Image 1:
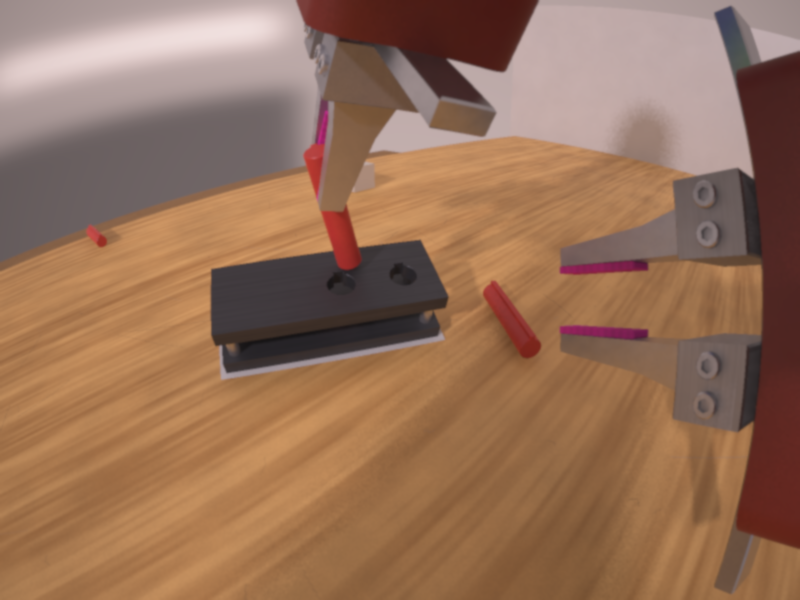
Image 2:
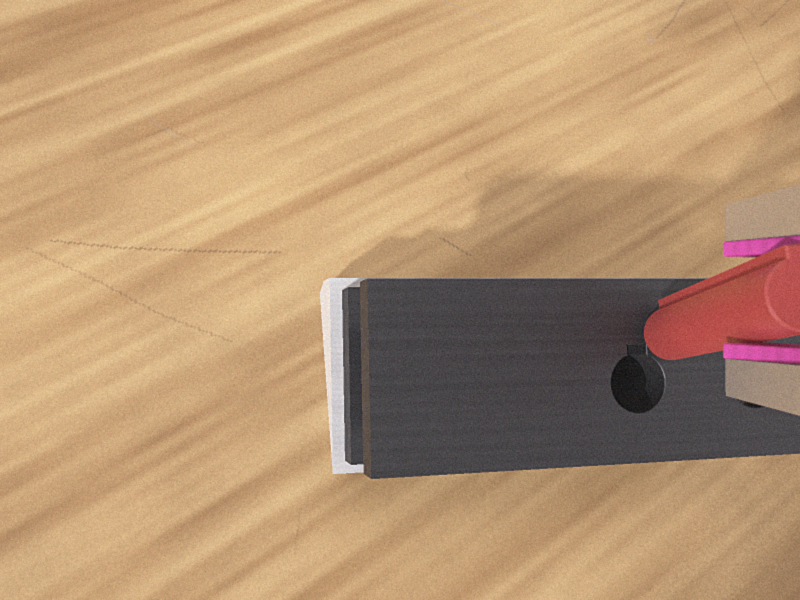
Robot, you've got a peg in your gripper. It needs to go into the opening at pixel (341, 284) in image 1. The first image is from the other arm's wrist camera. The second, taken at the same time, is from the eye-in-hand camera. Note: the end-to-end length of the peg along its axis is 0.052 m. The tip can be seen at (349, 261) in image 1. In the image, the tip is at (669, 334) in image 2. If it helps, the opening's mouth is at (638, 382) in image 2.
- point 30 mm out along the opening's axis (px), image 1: (341, 225)
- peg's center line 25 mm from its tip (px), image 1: (335, 213)
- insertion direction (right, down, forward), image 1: [-0.10, 0.66, 0.75]
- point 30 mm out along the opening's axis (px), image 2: (736, 388)
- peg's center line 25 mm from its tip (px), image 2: (721, 318)
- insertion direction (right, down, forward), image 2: [-0.24, 0.07, 0.97]
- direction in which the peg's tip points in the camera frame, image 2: [-0.01, 0.14, 0.99]
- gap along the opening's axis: 3 mm
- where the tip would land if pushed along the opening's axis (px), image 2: (661, 334)
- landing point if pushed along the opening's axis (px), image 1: (349, 266)

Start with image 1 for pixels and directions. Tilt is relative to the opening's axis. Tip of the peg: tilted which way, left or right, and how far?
13.7° to the right

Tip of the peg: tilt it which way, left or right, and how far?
13.7° to the left

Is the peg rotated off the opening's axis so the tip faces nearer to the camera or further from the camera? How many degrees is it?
1.7 degrees nearer

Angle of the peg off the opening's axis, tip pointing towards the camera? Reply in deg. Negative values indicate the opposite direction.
1.7

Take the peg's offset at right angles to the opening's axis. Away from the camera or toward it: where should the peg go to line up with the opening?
Toward it

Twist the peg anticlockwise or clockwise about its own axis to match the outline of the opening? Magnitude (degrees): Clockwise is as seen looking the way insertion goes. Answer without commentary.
4.4 degrees clockwise

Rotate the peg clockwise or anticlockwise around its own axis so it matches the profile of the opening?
clockwise

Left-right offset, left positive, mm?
-3 mm

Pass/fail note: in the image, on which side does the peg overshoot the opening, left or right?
Right

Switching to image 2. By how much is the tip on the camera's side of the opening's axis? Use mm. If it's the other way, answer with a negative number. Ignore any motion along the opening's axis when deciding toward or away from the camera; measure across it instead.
-5

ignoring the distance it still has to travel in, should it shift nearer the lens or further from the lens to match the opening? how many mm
nearer the lens, 5 mm
